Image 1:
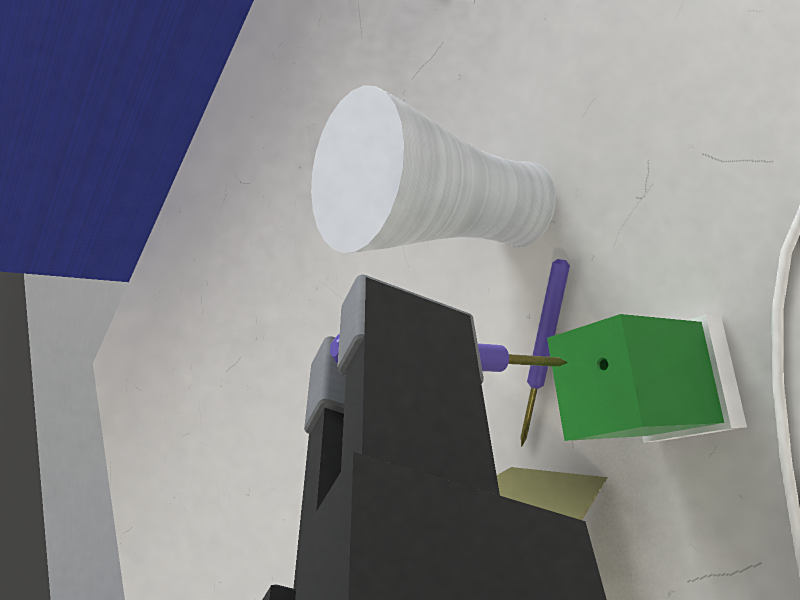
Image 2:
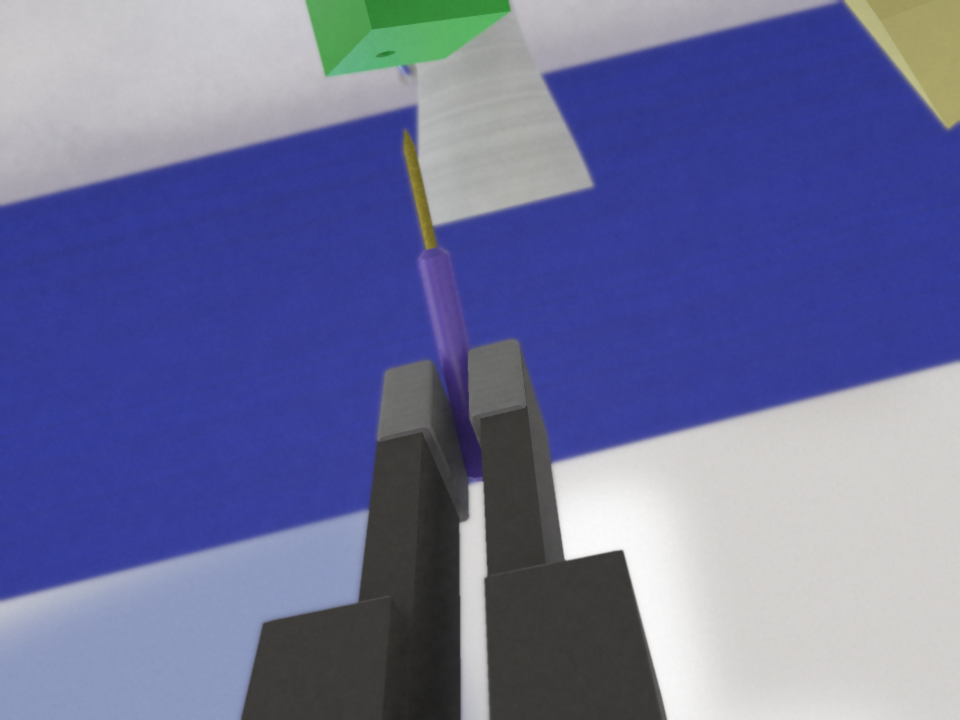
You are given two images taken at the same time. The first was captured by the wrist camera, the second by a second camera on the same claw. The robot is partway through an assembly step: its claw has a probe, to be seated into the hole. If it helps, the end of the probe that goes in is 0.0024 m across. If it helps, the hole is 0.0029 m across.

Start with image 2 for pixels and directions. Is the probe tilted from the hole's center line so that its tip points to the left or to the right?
right
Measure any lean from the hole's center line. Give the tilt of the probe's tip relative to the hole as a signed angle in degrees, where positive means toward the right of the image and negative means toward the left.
+2°
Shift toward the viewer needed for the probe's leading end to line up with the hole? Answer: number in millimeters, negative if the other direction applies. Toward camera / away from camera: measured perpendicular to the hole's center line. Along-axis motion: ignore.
+0.5
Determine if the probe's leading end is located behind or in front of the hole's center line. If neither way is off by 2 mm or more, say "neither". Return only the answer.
neither
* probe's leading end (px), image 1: (567, 362)
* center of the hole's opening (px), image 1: (602, 364)
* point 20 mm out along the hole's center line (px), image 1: (551, 363)
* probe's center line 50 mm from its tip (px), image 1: (414, 353)
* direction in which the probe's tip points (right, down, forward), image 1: [0.79, 0.09, 0.61]
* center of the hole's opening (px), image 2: (385, 54)
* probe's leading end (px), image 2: (405, 128)
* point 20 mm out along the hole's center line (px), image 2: (412, 162)
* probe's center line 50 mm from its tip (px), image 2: (461, 383)
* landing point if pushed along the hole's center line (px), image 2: (386, 54)
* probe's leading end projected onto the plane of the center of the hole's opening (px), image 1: (601, 363)
